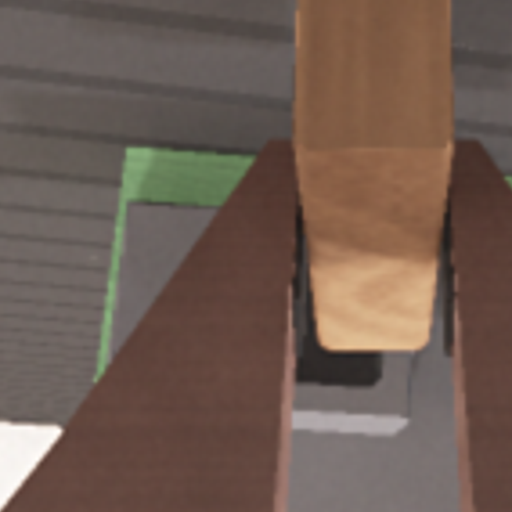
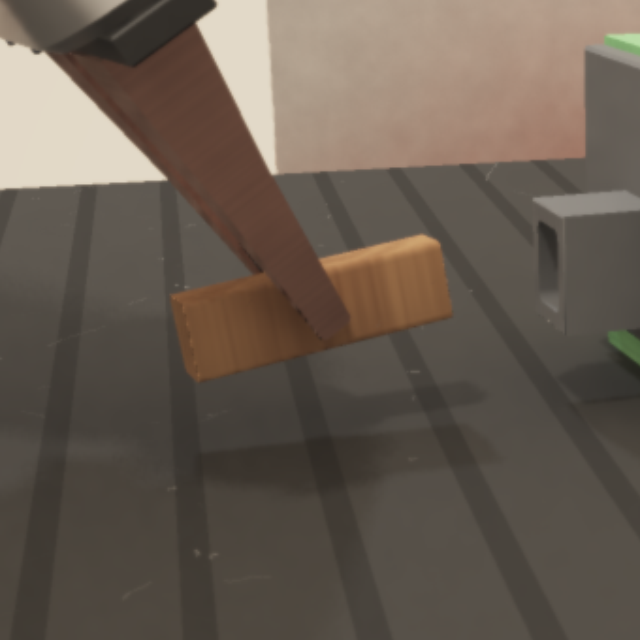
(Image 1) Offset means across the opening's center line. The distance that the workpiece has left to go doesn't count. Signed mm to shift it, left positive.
3.3 mm
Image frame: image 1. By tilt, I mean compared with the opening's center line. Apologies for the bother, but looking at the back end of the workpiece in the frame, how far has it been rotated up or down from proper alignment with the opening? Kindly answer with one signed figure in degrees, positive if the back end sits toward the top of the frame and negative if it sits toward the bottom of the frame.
+8°
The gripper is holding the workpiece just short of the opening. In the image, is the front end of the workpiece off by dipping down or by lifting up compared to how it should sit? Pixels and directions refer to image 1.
down
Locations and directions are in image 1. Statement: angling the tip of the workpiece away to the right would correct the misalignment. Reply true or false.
false
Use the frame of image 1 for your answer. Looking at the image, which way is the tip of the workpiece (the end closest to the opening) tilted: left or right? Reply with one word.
right
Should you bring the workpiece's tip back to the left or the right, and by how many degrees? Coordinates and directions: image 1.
The left, 5°
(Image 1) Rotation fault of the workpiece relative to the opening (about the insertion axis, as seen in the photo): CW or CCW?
CCW
